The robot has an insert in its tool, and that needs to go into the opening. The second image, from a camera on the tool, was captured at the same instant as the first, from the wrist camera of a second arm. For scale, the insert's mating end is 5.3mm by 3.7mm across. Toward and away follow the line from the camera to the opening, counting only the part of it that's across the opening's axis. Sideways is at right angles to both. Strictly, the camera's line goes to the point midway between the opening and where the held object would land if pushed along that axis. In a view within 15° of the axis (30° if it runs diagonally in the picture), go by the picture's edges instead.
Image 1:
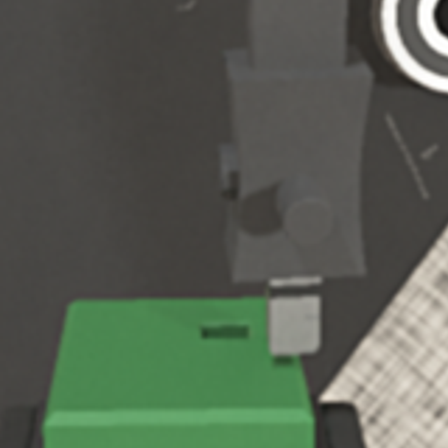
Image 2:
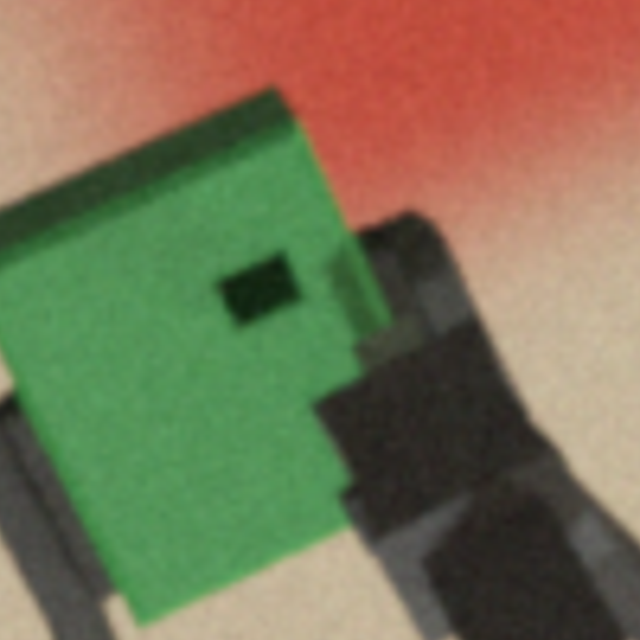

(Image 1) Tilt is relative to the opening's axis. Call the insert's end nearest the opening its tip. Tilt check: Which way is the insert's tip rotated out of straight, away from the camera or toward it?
The tip is rotated 9° away from the camera.
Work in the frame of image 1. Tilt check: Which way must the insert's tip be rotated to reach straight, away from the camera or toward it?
The tip must be rotated 9° toward the camera.
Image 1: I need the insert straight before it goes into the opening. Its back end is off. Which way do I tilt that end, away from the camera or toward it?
Away from the camera.
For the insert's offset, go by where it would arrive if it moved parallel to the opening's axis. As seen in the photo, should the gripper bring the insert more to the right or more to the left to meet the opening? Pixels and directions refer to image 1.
It should bring it more to the left.
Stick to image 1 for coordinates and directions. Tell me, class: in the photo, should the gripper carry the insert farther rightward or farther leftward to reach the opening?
It should carry it farther leftward.
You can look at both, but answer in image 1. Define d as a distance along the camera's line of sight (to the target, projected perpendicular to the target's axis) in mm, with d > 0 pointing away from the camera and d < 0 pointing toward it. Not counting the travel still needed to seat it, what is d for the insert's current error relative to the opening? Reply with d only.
-7
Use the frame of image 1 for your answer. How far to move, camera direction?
7 mm away from the camera.
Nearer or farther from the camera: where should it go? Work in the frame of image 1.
farther
